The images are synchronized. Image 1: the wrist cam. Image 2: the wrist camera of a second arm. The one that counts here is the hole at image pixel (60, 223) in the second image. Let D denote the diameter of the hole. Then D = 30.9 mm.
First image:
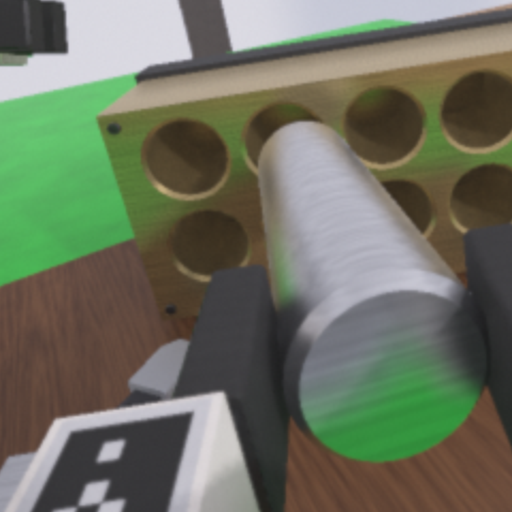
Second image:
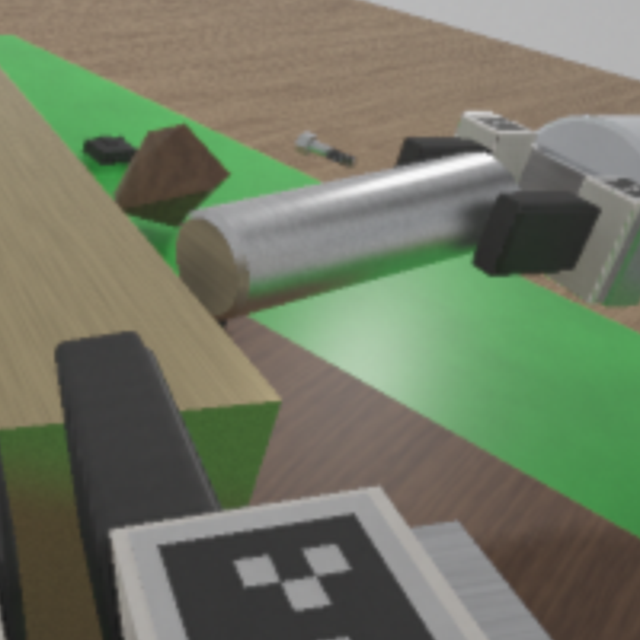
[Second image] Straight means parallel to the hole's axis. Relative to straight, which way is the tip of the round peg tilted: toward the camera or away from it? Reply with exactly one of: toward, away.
toward
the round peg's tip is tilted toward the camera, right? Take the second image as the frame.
yes
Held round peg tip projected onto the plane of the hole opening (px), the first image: [306, 135]
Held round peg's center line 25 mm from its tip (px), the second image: [278, 248]
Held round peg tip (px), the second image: [205, 266]
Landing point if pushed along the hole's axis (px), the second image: [100, 271]
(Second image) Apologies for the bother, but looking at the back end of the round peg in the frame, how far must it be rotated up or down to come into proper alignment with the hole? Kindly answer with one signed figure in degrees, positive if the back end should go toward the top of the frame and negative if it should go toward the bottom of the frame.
-9°
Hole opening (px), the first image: [384, 128]
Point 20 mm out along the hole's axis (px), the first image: [390, 146]
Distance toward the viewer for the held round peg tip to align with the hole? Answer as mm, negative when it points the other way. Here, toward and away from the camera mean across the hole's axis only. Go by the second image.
-27
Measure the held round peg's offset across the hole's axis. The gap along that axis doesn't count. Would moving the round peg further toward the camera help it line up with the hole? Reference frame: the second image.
No
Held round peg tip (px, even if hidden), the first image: [304, 165]
